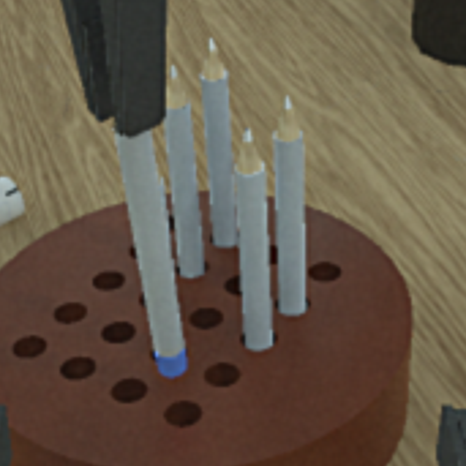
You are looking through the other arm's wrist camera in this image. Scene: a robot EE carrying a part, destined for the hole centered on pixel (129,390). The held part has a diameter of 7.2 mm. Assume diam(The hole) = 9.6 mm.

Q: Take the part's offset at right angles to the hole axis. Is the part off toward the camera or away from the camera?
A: toward the camera

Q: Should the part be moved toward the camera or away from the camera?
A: away from the camera

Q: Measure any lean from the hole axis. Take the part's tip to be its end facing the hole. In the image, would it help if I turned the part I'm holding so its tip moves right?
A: No

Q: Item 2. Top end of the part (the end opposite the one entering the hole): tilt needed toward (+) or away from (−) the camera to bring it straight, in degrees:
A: -9.7°

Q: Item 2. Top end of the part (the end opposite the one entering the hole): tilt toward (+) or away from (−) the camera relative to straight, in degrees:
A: 9.7°

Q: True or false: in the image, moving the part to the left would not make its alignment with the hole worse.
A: True

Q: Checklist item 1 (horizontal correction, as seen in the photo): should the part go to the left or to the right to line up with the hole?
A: Left
